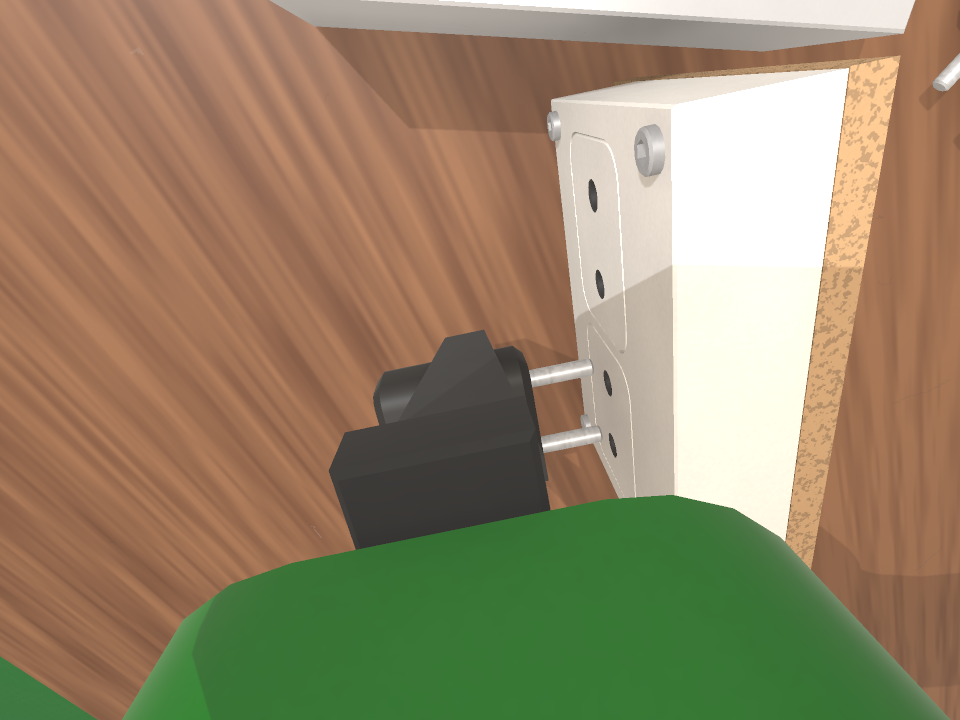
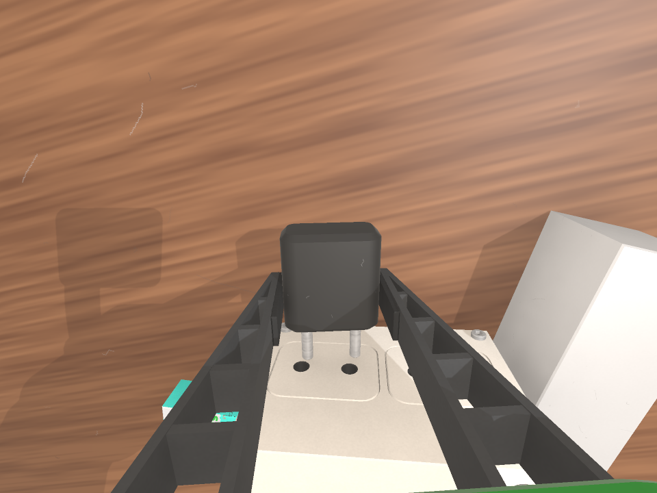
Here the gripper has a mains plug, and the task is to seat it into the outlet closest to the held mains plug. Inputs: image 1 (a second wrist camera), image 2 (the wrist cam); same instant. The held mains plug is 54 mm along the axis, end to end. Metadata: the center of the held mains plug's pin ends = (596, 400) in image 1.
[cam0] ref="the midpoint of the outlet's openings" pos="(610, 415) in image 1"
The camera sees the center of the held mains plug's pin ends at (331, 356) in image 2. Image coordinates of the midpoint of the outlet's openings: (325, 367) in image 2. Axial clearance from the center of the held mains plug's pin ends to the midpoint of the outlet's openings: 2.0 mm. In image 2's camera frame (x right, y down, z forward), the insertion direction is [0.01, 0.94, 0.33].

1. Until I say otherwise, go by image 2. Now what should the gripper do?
Roll the mains plug 8° clockwise, as seen from its rear end. Move the mains plug 3 mm to the left and 4 mm nearer to the camera. Then slide it straight in.
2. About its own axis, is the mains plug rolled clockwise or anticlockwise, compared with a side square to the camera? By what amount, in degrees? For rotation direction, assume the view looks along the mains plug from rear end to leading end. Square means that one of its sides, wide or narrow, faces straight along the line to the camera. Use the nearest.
3° anticlockwise
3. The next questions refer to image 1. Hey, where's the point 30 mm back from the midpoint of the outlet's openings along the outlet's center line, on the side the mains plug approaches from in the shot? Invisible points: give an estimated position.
(492, 439)
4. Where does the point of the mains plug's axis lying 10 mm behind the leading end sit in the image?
(558, 408)
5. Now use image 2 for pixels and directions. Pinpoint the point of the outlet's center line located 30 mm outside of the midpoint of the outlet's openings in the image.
(323, 299)
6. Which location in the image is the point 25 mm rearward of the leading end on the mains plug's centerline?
(330, 300)
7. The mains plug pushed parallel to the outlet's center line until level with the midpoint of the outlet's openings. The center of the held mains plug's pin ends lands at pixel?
(331, 360)
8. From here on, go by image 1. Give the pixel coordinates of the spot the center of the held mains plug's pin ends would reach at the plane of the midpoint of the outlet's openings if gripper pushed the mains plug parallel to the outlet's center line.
(604, 398)
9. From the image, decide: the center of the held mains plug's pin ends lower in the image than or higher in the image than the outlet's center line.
Higher
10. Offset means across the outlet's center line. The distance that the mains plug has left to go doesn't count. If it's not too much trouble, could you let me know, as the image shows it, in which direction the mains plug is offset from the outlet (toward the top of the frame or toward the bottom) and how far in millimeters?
Toward the top of the frame, 4 mm
